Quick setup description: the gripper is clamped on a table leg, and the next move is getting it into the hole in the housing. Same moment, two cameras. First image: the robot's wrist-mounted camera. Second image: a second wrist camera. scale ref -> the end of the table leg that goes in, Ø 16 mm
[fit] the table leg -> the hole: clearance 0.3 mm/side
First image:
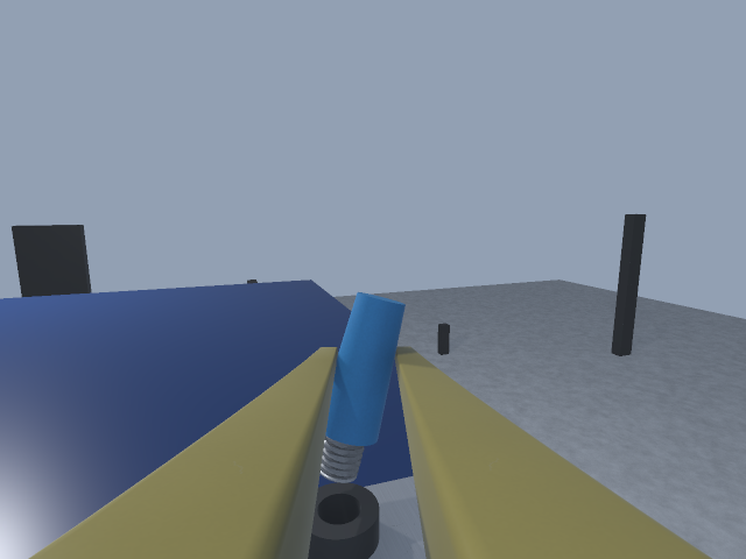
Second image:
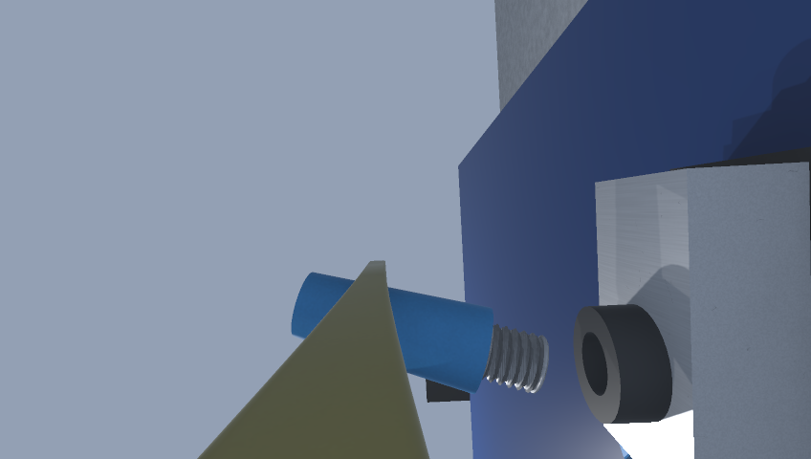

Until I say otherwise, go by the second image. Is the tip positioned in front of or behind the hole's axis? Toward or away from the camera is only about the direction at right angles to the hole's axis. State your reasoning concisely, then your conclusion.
The second image: tip at [539, 364], hole at [593, 363]
The first image: tip at [336, 472], hole at [339, 508]
Let g be the gap along the axis, d the offset away from the second image's camera, and s the offset downward in the second image
s ≈ -0.2 mm
In the second image it looks 13.7 mm out along the axis: 0.94 g + 0.35 d = 13.7
In the first image it looks -0.7 mm across the axis (right is positive): -0.55 d - 0.84 s = -0.7
Solving: g = 14.0 mm, d = 1.6 mm
Answer: Behind

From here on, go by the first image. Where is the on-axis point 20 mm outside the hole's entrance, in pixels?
[338, 459]

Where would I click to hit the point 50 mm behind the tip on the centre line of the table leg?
[369, 343]

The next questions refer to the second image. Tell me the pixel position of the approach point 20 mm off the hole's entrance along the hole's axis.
[519, 366]

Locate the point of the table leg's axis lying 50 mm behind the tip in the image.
[363, 319]

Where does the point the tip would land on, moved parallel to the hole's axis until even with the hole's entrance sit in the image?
[591, 362]

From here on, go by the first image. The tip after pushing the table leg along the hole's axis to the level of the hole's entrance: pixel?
[337, 505]

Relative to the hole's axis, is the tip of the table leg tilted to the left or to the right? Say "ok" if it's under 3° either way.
Left

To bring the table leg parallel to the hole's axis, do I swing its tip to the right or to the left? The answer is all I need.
Right
